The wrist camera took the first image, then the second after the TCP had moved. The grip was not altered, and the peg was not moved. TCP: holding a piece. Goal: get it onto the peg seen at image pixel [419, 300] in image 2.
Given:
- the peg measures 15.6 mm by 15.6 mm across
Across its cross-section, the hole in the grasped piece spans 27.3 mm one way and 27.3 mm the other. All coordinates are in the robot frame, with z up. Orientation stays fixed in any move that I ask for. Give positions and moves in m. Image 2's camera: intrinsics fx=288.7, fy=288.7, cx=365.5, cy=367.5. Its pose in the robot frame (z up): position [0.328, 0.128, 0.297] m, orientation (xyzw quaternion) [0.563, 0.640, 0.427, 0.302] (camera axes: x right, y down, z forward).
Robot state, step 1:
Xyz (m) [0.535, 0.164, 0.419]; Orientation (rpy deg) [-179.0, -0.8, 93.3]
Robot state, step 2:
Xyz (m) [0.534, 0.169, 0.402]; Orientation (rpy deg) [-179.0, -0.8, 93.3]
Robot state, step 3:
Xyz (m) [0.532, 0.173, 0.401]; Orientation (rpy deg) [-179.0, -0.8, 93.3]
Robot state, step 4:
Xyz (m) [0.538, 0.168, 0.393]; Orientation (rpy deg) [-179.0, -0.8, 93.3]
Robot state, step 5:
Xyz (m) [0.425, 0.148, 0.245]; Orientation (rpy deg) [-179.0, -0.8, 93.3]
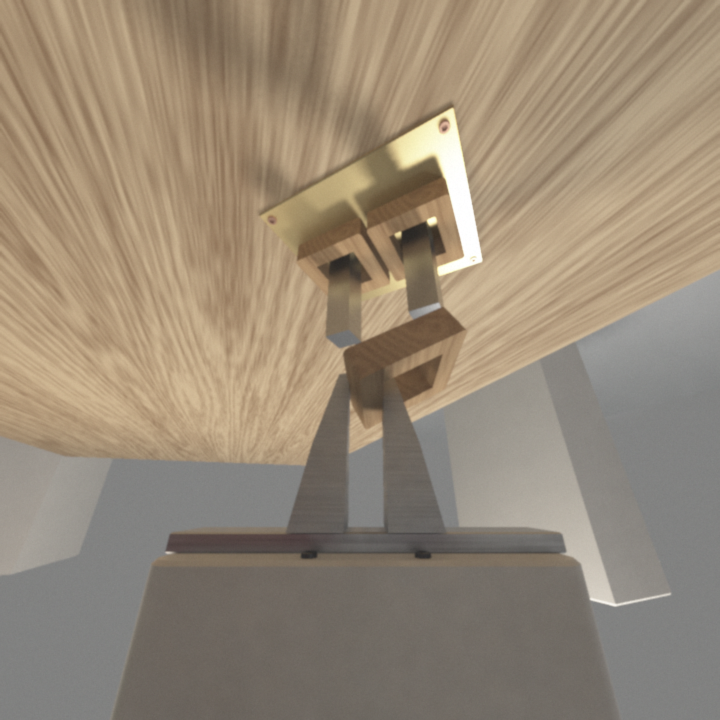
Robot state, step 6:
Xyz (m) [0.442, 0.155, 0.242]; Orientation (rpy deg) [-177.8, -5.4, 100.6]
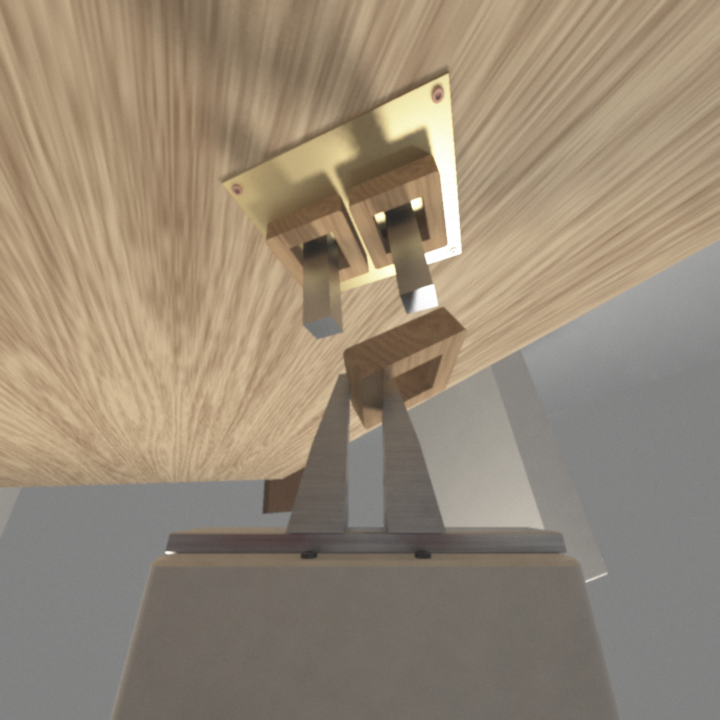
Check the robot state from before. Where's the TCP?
[0.442, 0.155, 0.242]
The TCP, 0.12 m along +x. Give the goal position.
[0.562, 0.155, 0.242]
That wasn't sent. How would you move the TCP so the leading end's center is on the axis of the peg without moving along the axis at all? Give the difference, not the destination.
[-0.011, 0.014, 0.000]
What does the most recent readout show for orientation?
[-177.8, -5.4, 100.6]
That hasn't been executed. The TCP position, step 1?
[0.535, 0.164, 0.419]
